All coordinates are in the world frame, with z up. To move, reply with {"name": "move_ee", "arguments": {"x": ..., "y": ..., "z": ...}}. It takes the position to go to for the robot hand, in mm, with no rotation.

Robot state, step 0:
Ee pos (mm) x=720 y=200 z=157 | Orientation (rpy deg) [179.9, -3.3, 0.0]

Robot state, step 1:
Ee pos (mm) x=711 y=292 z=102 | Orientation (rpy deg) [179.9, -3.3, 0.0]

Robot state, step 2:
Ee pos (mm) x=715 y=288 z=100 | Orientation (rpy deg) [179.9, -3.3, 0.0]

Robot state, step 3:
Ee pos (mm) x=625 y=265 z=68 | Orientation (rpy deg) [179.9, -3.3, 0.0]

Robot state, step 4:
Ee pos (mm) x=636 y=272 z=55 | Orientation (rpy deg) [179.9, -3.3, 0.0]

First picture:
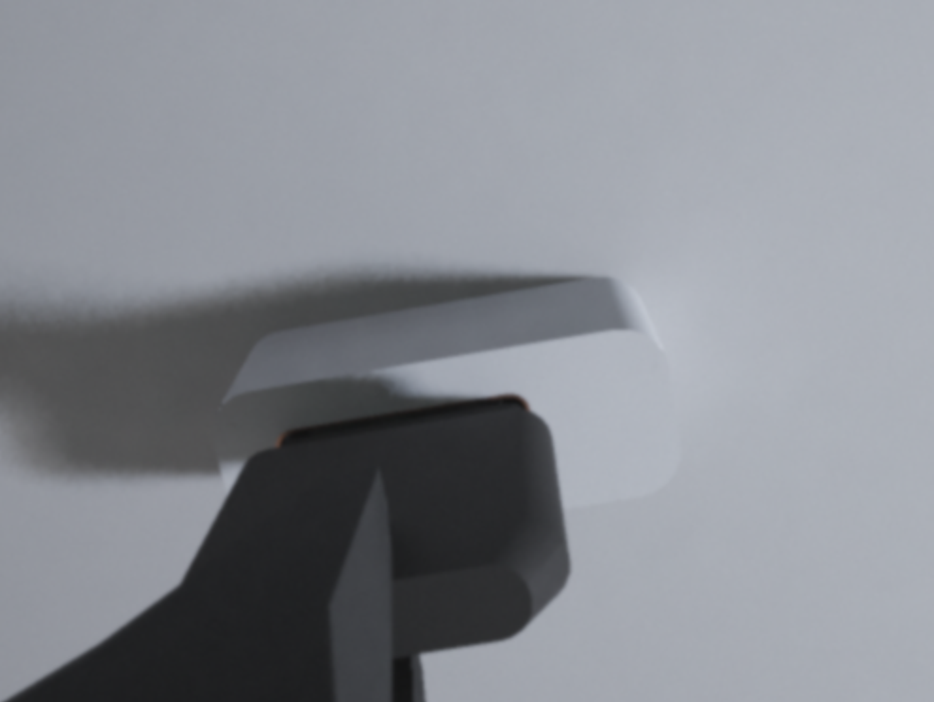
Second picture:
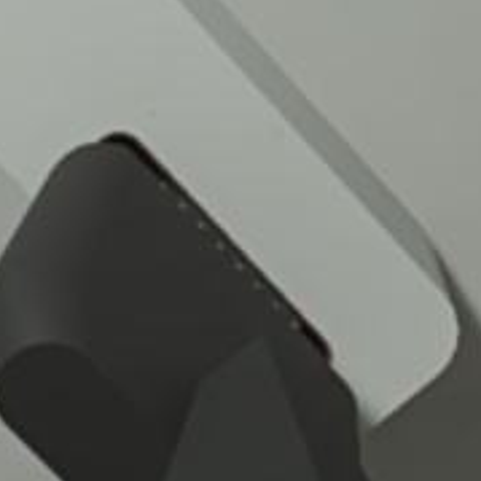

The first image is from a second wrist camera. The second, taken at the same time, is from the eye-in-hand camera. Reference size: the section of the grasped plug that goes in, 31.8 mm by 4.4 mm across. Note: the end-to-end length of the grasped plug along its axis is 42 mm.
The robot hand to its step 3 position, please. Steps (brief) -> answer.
Now at x=636 y=272 z=55
Move by x=-11 y=-7 z=13
x: 636 - 11 = 625
y: 272 - 7 = 265
z: 55 + 13 = 68
So: {"name": "move_ee", "arguments": {"x": 625, "y": 265, "z": 68}}
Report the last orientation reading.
[179.9, -3.3, 0.0]
